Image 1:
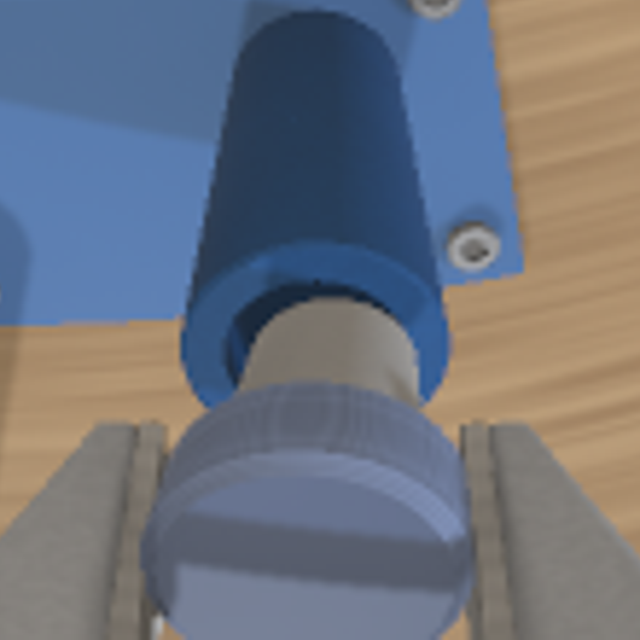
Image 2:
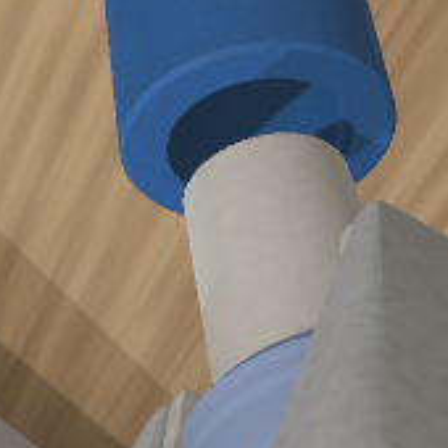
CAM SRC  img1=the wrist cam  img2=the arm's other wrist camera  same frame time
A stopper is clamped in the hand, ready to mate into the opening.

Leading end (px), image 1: (333, 365)
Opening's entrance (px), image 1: (315, 353)
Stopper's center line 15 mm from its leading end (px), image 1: (319, 476)
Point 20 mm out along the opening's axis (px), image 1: (314, 510)
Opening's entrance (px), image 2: (261, 142)
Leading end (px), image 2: (267, 190)
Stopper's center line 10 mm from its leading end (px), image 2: (300, 311)
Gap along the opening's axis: 3 mm
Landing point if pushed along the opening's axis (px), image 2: (260, 155)
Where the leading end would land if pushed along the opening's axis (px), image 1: (333, 345)
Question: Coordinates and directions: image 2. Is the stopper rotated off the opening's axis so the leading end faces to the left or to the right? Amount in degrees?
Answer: Left, 3.9°
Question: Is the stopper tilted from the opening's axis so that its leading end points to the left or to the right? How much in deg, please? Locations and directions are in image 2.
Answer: Left, 3.9°
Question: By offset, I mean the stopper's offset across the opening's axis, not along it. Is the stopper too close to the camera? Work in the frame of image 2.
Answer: No.
